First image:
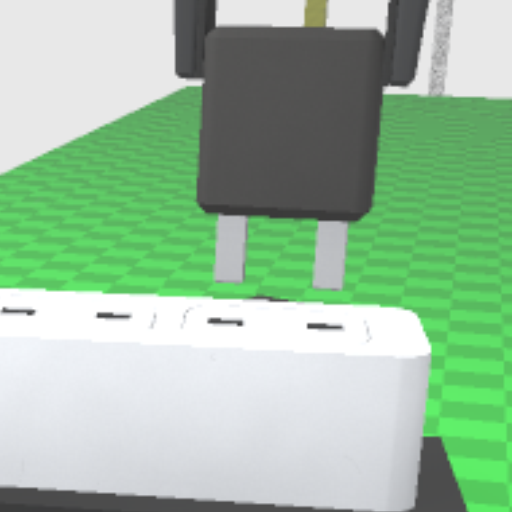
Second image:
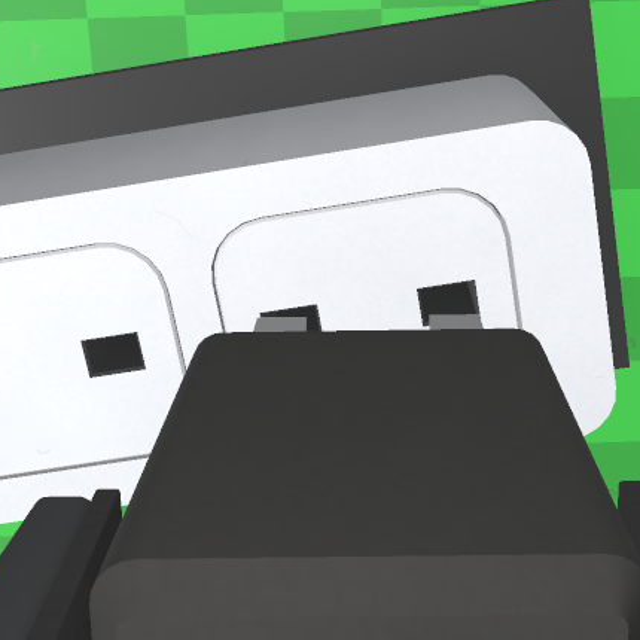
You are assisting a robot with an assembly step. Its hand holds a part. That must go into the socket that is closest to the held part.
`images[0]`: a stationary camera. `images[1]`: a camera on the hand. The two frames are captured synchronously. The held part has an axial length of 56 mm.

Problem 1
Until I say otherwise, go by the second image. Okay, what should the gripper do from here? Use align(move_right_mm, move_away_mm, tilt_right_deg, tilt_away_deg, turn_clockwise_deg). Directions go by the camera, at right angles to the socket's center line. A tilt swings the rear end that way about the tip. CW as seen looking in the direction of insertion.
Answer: align(0.3, 2.2, 0, 3, -8)
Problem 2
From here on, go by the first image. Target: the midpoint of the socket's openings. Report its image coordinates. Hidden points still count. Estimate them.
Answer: (275, 324)
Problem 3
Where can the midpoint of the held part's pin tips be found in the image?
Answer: (278, 285)
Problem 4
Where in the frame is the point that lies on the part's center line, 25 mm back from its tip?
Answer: (286, 172)
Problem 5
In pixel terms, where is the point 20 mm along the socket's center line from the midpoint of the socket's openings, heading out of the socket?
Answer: (282, 235)
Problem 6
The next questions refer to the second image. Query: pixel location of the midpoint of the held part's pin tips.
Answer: (368, 328)
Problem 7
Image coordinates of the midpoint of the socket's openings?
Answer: (370, 315)
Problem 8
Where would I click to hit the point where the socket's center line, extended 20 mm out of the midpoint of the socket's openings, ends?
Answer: (372, 392)
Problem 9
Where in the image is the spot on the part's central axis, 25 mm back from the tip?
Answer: (369, 434)
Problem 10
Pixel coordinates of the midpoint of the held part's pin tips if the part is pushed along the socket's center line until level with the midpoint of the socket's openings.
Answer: (367, 300)
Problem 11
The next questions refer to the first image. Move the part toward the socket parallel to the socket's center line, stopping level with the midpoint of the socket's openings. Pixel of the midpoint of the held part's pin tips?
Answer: (275, 322)
